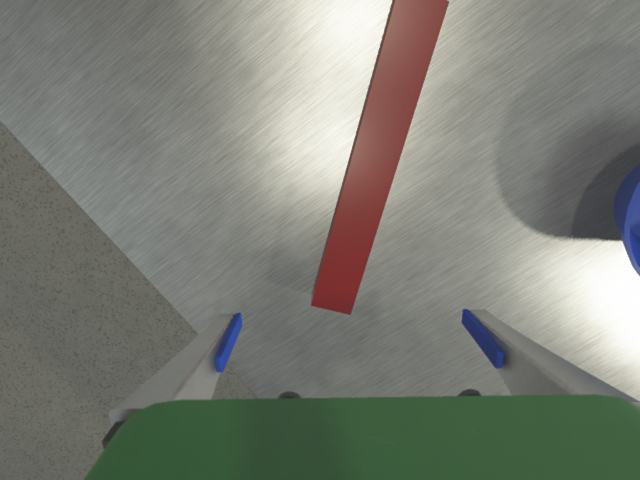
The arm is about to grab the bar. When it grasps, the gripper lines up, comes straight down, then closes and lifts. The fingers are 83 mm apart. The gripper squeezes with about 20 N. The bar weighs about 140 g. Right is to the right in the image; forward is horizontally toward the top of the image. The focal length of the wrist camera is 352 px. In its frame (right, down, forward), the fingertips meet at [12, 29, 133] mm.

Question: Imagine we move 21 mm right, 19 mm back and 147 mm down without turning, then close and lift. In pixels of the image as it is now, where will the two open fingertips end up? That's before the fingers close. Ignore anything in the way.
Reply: [310, 248] and [415, 246]

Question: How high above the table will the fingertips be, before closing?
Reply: 8 mm

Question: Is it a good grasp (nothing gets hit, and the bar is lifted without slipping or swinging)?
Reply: Yes
